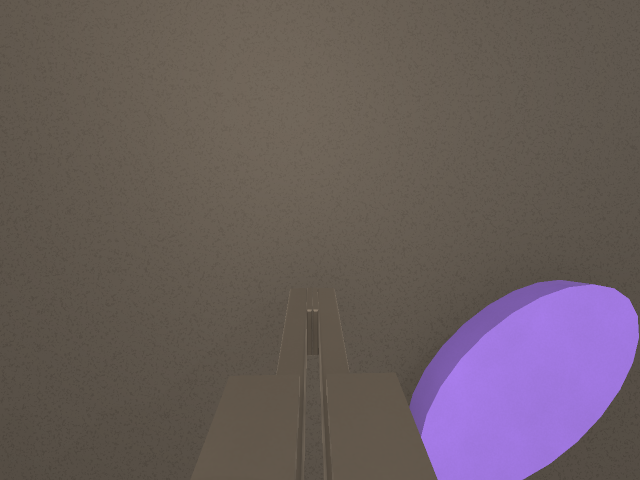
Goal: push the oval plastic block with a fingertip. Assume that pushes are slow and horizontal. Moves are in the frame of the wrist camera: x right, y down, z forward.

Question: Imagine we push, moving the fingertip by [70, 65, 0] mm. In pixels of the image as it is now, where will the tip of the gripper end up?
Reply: [458, 442]

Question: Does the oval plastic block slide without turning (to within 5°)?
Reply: No.

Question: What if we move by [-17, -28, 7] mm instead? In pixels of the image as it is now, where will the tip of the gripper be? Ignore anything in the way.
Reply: [278, 249]
